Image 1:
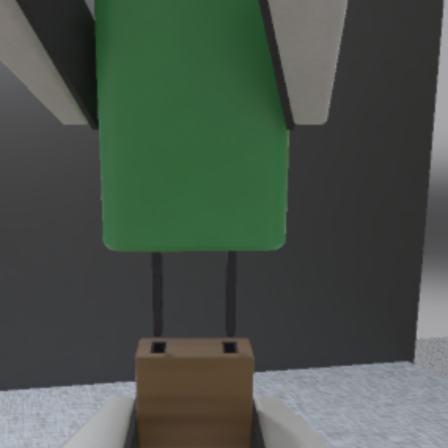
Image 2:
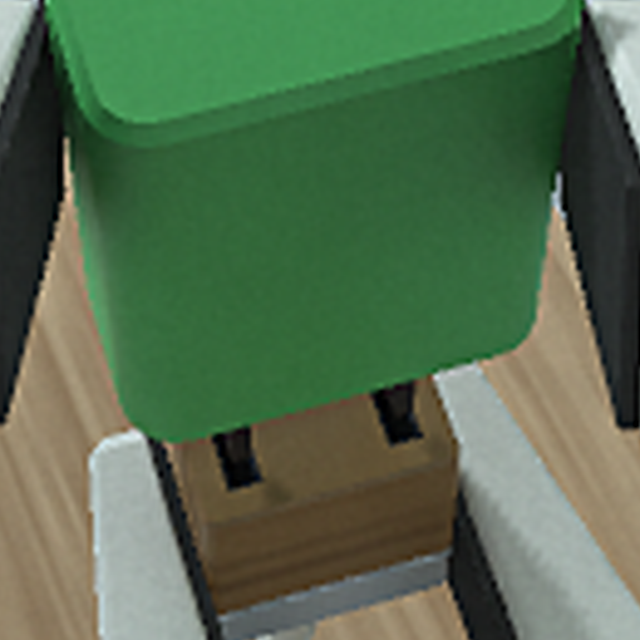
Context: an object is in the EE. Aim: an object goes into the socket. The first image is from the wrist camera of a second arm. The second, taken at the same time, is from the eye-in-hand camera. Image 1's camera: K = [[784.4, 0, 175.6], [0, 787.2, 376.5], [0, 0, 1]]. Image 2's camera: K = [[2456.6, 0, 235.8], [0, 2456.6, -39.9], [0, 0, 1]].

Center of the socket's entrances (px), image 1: [194, 347]
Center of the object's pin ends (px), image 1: [194, 332]
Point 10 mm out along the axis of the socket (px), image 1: [194, 291]
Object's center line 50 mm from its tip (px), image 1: [193, 23]
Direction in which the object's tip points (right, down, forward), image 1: [0.01, 0.95, 0.32]
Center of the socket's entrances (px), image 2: [311, 421]
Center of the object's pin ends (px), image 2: [310, 402]
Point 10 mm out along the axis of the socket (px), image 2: [311, 359]
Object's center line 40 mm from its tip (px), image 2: [310, 108]
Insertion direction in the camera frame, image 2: [0.02, 0.60, 0.80]
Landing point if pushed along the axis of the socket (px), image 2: [310, 418]
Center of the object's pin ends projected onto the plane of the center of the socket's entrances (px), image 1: [194, 346]
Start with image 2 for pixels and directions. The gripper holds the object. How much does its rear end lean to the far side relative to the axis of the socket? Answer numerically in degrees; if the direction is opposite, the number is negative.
0
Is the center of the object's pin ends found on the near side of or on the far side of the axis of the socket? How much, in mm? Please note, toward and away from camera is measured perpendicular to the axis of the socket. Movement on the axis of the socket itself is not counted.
0 mm
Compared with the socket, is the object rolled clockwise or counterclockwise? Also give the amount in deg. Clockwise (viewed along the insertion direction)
0 degrees
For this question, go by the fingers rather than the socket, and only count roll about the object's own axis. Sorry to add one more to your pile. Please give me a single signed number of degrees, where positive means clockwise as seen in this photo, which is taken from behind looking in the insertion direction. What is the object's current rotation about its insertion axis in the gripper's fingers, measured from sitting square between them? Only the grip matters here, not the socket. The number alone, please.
-17
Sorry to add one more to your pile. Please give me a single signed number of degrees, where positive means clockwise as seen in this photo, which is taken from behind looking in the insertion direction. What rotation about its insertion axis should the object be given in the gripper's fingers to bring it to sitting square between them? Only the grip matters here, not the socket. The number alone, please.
17
